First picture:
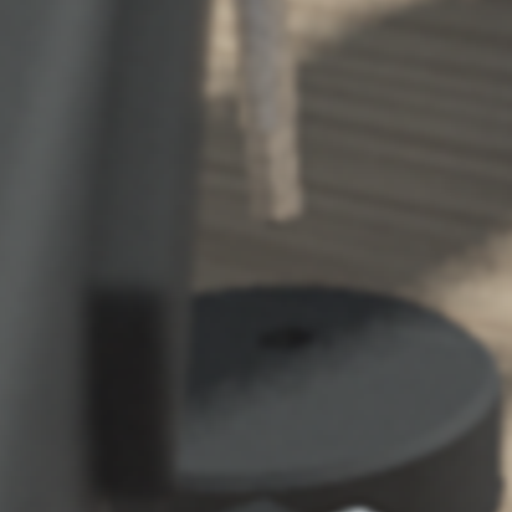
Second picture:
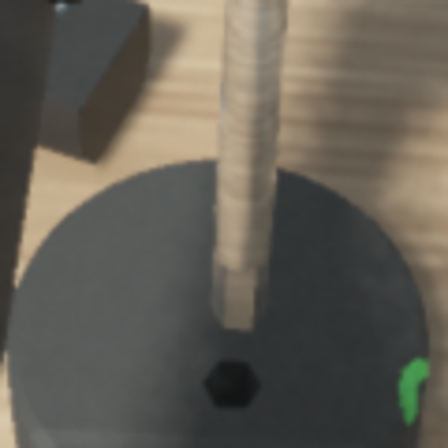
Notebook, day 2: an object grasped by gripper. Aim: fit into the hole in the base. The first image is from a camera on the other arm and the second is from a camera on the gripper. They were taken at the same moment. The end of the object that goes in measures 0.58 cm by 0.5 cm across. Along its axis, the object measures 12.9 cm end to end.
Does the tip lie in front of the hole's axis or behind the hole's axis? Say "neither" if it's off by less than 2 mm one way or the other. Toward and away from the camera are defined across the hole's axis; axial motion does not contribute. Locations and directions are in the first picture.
neither

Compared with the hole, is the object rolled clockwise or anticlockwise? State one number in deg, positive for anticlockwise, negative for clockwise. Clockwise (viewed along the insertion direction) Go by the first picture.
1.2

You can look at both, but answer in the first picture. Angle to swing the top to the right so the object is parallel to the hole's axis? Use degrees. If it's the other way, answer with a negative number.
1.3
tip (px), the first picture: (277, 214)
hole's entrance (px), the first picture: (285, 338)
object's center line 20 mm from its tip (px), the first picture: (261, 27)
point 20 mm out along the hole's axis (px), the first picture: (274, 155)
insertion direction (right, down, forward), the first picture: [0.05, 0.97, 0.23]
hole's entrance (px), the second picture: (232, 384)
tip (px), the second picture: (238, 310)
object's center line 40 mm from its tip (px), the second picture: (255, 26)
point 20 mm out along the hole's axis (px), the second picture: (233, 263)
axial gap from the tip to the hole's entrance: 0.0133 m
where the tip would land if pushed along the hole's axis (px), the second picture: (237, 389)
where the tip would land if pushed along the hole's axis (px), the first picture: (284, 335)

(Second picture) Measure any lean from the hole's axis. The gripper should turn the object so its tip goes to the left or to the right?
So the tip goes to the right.

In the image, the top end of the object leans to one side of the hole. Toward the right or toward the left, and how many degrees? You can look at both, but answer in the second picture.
Toward the right, 1.7°
